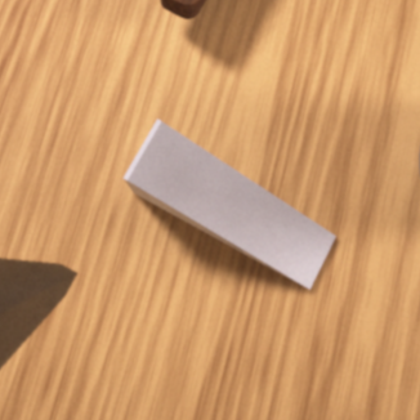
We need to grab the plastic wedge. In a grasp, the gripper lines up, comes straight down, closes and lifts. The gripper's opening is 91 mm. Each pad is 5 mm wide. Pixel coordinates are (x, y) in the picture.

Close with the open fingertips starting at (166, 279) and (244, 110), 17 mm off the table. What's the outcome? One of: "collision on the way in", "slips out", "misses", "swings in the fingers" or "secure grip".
secure grip
